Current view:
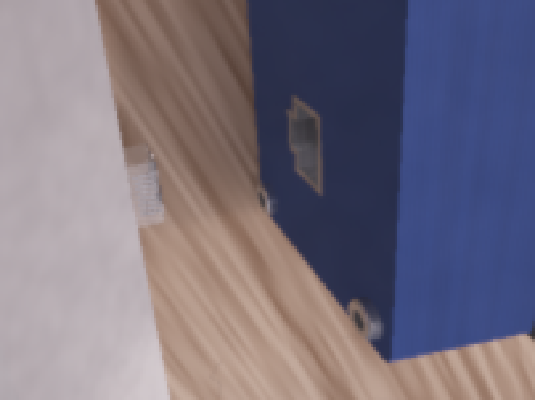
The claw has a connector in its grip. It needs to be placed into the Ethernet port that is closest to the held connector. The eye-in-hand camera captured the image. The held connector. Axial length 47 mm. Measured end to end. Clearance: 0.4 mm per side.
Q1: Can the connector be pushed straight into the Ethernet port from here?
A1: Yes. It's lined up and straight, so push it straight in.
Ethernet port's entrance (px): (307, 145)
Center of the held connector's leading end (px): (155, 182)
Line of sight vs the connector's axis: 82 degrees
